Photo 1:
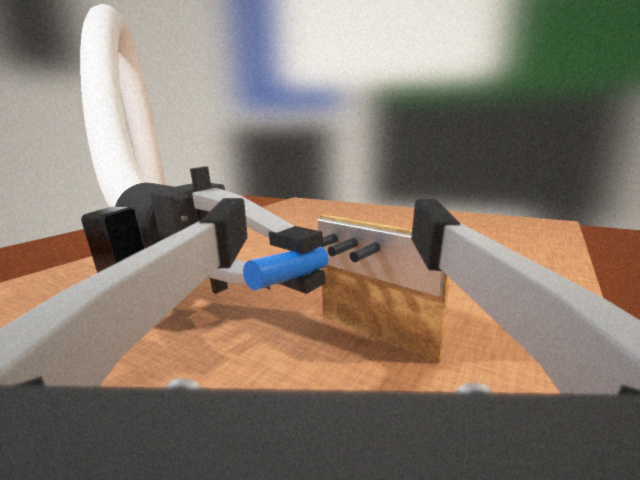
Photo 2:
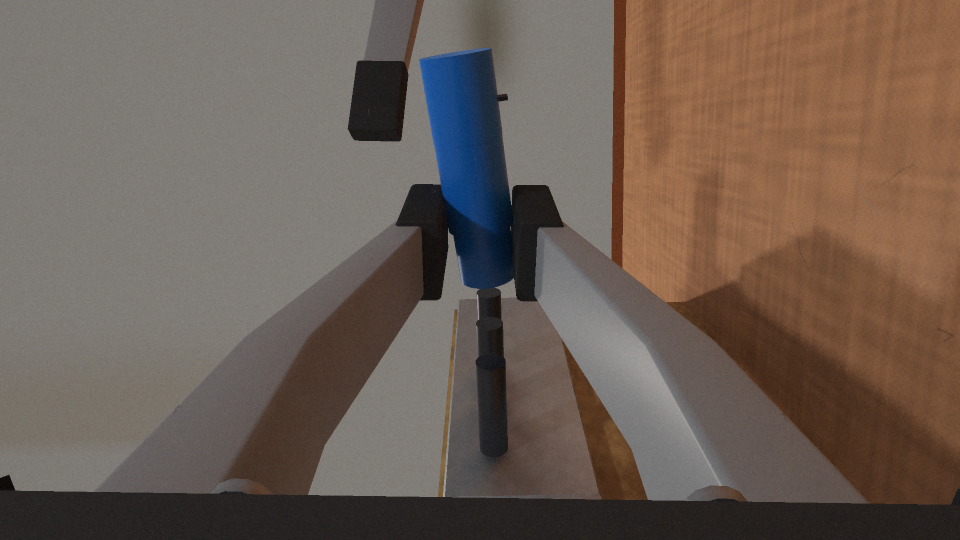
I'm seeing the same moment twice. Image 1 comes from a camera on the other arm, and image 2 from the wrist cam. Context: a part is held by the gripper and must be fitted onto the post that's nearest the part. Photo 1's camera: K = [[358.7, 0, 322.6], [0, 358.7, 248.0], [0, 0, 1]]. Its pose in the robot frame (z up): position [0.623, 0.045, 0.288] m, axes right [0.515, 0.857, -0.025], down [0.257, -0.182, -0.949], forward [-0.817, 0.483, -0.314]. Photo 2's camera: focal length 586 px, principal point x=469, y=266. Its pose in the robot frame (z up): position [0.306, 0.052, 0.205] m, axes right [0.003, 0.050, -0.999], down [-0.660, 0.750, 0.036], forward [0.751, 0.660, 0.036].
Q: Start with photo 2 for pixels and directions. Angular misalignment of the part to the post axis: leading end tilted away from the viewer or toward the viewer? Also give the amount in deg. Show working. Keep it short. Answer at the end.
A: If it were straight, the part would be seen about 65° from end-on
It's seen about 66° from end-on
Its rear end leans 66 - 65 = 1° away from the viewer, so its leading end points toward the viewer
Answer: toward, 1 deg
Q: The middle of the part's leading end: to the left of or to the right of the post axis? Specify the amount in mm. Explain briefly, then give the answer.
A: Leading end at x=488, y=277, post at x=489, y=323
Gap along the axis ≈ 13.6 mm
Pushed straight on, it lands at x=490, y=321
Its miss has a component of 0.7 px to the right
Scale that way ≈ 3.57 px/mm
Offset = 0.7 / 3.57 = 0.2 mm
Answer: right, 0.2 mm
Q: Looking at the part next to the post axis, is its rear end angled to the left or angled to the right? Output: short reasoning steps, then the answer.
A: Leading end at x=488, y=277
50 mm back along its center line: x=460, y=87
If it were straight, that would be at x=481, y=85
The difference has a component of 21.0 px to the left
At about 4.19 px/mm, that's 21.0 / 4.19 = 5.0 mm
Its rear end leans asin(5.0 / 50) = 6° that way, so its leading end points to the right
Answer: left
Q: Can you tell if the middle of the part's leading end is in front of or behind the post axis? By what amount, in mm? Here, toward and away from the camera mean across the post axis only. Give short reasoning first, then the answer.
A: Photo 2: leading end at x=488, y=277, post at x=489, y=323
Photo 1: leading end at x=320, y=257, post at x=331, y=251
Let g be the gap along the axis, d the offset away from photo 2's camera, and s the offset to the right in photo 2
s ≈ 0.2 mm
In photo 2 it looks 12.5 mm out along the axis: 0.87 g + 0.48 d = 12.5
In photo 1 it looks 8.6 mm out along the axis: 0.69 g - 0.64 d + 0.33 s = 8.6
Solving: g = 13.6 mm, d = 1.4 mm
Answer: behind, 1.4 mm
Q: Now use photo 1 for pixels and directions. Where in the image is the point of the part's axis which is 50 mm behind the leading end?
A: x=263, y=272
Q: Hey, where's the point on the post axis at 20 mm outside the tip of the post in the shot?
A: x=312, y=259
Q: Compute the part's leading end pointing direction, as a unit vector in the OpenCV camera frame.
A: [0.65, -0.16, 0.74]
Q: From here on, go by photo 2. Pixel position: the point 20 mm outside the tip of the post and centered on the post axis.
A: x=486, y=257
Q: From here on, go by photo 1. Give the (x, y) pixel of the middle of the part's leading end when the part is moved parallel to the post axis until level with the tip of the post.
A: x=332, y=252
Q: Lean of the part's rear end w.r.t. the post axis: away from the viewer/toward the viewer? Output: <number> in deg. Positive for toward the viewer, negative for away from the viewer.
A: +3
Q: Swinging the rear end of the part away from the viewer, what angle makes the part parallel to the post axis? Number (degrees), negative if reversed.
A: +3
